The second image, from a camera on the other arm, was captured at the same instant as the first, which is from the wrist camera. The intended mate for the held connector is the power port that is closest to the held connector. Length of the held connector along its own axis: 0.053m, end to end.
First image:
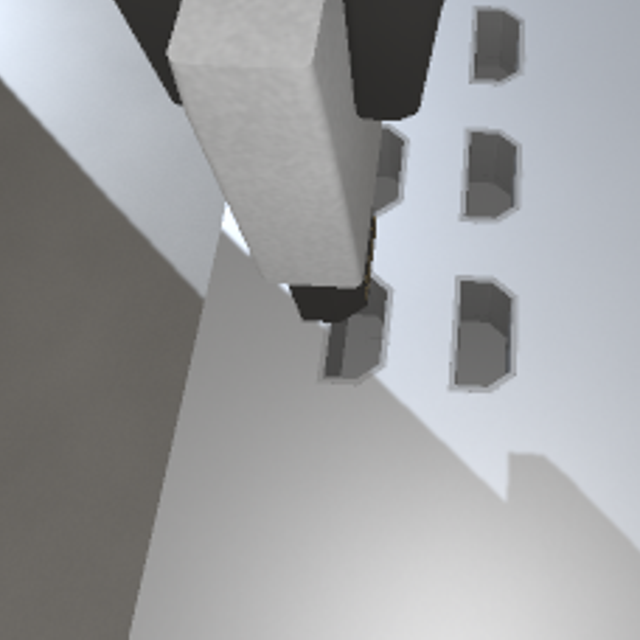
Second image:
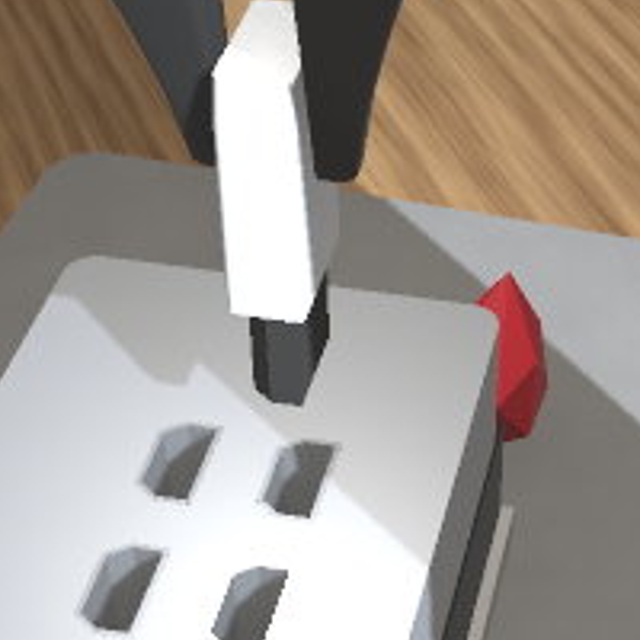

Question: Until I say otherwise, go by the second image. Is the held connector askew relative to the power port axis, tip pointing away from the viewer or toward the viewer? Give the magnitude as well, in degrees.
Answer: 0.1 degrees away

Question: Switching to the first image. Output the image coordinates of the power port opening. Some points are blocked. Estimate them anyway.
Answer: x=357, y=325

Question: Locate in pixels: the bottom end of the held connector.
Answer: x=342, y=263

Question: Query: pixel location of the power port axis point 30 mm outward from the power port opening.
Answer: x=334, y=232

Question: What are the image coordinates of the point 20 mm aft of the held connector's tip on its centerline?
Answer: x=321, y=184

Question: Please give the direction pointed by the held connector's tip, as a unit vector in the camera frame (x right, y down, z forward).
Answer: [0.00, 0.52, 0.85]

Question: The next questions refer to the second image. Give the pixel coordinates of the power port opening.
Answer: x=297, y=478

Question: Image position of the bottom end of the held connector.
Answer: x=290, y=368

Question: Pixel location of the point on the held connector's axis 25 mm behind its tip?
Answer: x=282, y=225

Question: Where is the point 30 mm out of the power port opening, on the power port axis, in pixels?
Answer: x=287, y=320

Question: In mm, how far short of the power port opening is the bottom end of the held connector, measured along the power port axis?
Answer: 21.3 mm

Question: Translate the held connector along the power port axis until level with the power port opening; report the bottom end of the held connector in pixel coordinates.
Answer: x=297, y=478

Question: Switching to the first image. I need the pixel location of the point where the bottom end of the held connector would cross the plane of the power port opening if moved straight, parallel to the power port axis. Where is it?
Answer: x=357, y=325
